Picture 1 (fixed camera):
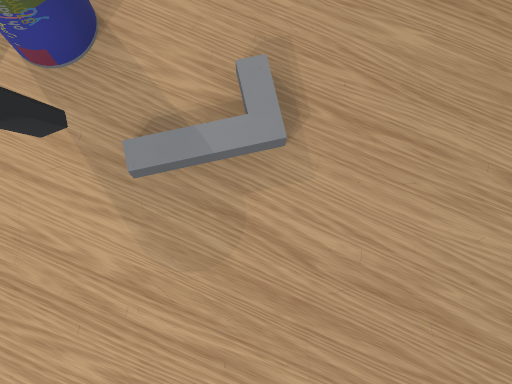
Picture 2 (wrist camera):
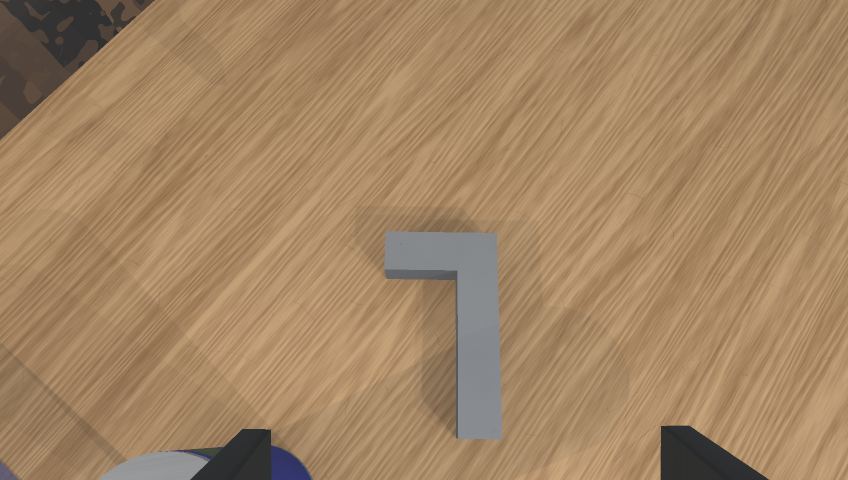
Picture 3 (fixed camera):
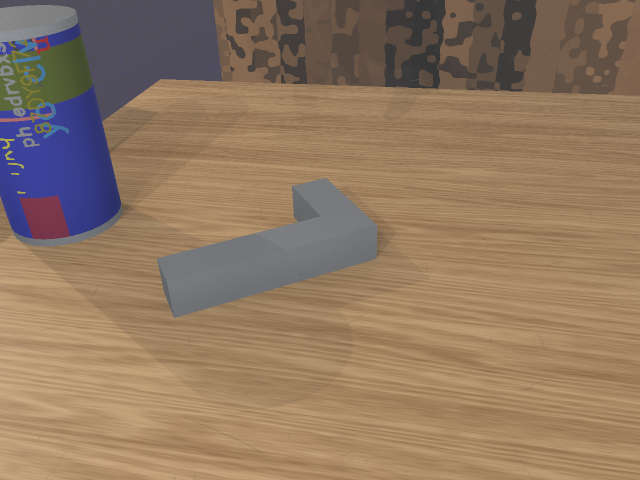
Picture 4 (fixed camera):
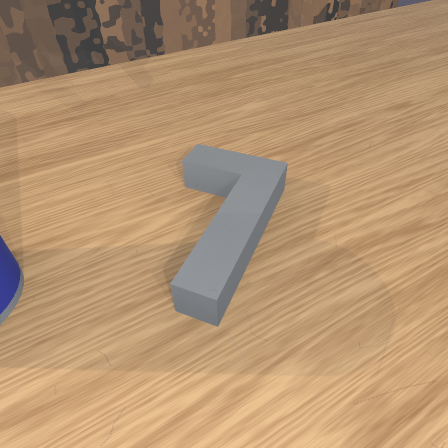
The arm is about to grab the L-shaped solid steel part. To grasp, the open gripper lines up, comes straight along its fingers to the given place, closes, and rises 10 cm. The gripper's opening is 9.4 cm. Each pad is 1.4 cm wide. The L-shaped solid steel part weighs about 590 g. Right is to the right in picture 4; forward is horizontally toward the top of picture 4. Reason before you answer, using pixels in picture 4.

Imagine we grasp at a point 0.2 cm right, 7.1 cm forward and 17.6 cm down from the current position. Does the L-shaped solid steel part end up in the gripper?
Open fingertips: [112, 182] and [249, 216]
Their height above the table: 1.2 cm
Way in: a finger hits the L-shaped solid steel part at [255, 219].
Answer: No
